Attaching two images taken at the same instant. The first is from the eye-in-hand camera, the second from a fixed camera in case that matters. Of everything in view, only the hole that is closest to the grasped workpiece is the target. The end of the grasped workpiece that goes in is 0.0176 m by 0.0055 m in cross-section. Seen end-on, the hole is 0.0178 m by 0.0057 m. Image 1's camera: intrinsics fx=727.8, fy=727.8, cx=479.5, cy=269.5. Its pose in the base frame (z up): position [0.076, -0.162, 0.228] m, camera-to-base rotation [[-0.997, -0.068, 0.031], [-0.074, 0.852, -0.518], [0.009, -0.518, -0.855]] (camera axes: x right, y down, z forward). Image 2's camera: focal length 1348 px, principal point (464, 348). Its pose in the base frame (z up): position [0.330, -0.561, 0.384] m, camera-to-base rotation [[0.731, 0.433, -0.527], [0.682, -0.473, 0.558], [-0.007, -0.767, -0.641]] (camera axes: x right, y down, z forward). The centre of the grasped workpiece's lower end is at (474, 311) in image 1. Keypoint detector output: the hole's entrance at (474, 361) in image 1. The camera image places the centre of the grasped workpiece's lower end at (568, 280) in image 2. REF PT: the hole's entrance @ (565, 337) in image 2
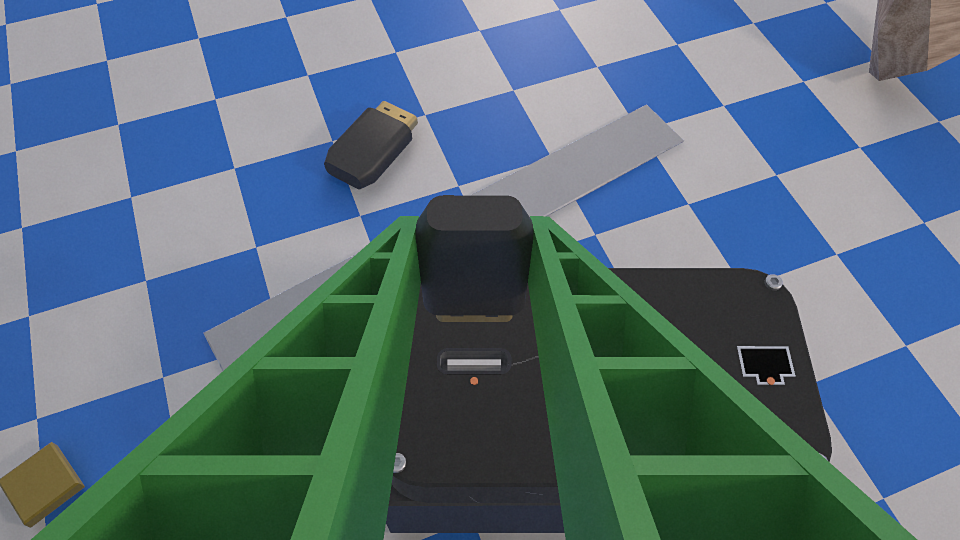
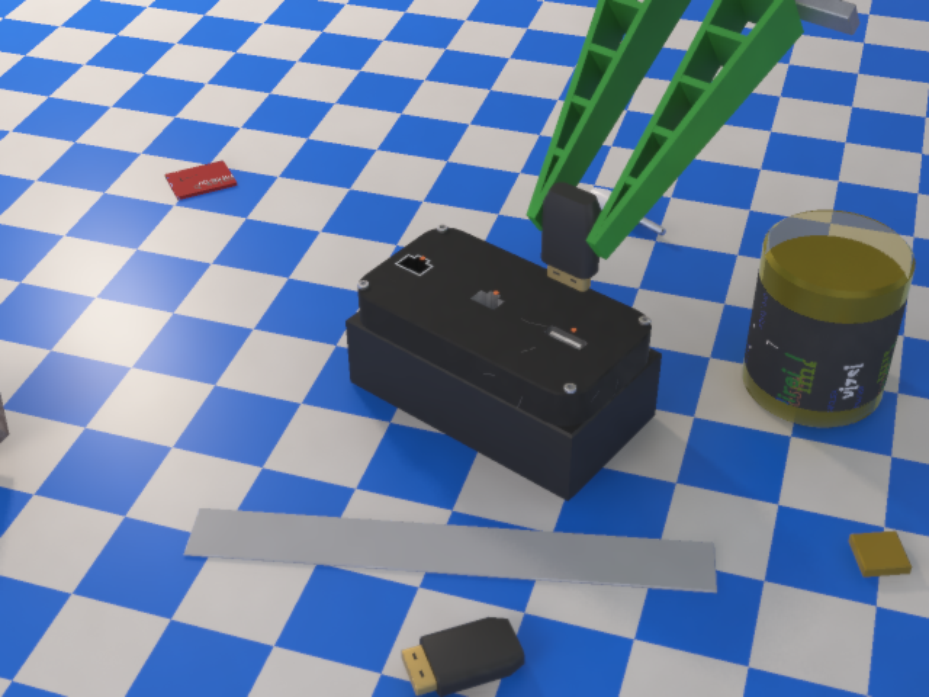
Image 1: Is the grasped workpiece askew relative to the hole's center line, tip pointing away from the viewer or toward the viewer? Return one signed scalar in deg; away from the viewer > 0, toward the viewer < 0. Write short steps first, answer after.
Tip at (474, 311)
30 mm back along its center line: (474, 239)
If it were straight, that would be at (474, 239)
The difference has a component of 0.0 px toward the viewer
At about 4.28 px/mm, that's 0.0 / 4.28 = 0.0 mm
Its tail end leans asin(0.0 / 30) = 0° that way
Answer: 0
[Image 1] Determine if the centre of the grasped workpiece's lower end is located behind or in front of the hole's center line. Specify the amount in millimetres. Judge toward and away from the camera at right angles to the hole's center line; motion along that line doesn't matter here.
0.0 mm
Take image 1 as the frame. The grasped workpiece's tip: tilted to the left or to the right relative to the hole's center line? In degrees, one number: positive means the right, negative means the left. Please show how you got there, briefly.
Tip at (474, 311)
30 mm back along its center line: (474, 239)
If it were straight, that would be at (474, 239)
The difference has a component of 0.0 px to the left
At about 5.14 px/mm, that's 0.0 / 5.14 = 0.0 mm
Its tail end leans asin(0.0 / 30) = 0° that way
Answer: 0
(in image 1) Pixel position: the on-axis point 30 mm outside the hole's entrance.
(474, 306)
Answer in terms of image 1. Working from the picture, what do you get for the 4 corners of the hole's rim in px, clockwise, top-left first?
(440, 351), (507, 351), (508, 371), (439, 371)
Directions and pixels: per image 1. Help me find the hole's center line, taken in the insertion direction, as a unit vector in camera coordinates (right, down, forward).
[-0.01, 0.52, 0.86]
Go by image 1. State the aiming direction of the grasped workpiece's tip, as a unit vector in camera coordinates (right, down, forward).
[-0.01, 0.52, 0.86]
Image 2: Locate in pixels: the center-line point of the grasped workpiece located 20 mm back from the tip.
(571, 237)
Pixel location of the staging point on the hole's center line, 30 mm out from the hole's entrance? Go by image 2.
(568, 275)
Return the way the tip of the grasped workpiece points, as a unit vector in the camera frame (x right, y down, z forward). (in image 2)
[0.01, 0.77, 0.64]
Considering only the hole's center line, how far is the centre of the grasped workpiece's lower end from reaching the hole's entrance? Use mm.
27.5 mm
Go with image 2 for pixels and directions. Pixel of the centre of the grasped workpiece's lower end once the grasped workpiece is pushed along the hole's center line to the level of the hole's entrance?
(565, 337)
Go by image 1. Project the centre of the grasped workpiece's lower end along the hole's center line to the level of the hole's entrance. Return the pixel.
(474, 361)
